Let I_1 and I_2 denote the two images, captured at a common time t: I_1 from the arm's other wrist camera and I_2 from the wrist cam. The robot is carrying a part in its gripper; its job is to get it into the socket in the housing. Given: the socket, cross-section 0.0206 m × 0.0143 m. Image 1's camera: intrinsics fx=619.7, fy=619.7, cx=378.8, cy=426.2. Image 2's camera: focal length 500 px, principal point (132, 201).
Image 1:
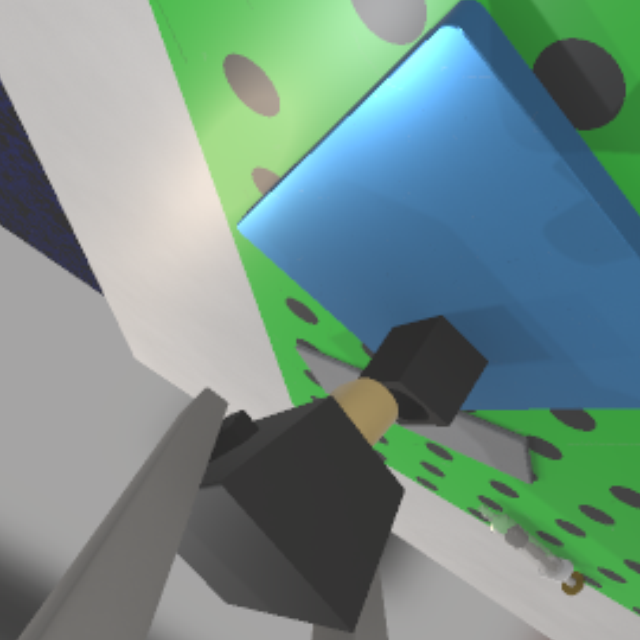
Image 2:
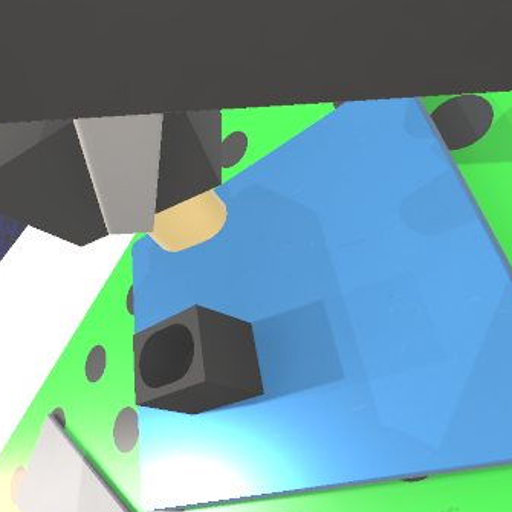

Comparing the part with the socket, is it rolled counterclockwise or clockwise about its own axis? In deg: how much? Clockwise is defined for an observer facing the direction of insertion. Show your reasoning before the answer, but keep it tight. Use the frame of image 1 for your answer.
Across its leading end, its midline runs from (351, 381) to (382, 422)
Matched to the socket, that would run from (351, 381) to (382, 422)
So it's rolled about 0°
Answer: 0°
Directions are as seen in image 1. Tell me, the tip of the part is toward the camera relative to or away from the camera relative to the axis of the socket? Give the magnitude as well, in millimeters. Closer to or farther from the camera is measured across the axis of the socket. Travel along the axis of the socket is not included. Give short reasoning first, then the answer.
Image 1: leading end at (367, 402), socket at (399, 404)
Image 2: leading end at (193, 227), socket at (165, 355)
Let g be the gap along the axis, d the offset away from image 1's camera, and s the offset to the right in image 1
s ≈ -6.7 mm
In image 1 it looks 3.2 mm out along the axis: 0.95 g + 0.31 d + 0.01 s = 3.2
In image 2 it looks -28.8 mm across the axis (down is positive): 0.75 d + 0.66 s = -28.8
Solving: g = 14.0 mm, d = -32.5 mm
Answer: Toward, 32.5 mm
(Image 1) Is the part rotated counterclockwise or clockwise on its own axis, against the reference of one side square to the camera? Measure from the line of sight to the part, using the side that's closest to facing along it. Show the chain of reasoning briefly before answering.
Across its leading end, its midline runs from (351, 381) to (382, 422)
Square to the camera, that would run from (347, 383) to (386, 420)
So it's rolled about 18° clockwise
Answer: Clockwise
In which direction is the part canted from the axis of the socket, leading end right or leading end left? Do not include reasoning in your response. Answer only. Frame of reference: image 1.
Right
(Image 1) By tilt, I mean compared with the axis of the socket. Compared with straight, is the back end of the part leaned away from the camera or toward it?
Toward the camera
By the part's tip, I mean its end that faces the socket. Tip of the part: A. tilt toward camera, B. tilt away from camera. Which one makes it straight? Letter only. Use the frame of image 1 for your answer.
A
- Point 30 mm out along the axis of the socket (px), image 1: (338, 499)
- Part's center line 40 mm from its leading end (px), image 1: (236, 542)
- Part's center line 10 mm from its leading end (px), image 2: (168, 200)
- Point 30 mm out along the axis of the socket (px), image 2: (65, 330)
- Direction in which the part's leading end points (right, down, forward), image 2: [0.61, 0.62, 0.49]
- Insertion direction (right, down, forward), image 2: [0.77, 0.35, 0.53]
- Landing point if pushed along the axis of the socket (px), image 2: (235, 246)
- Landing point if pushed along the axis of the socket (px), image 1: (401, 349)
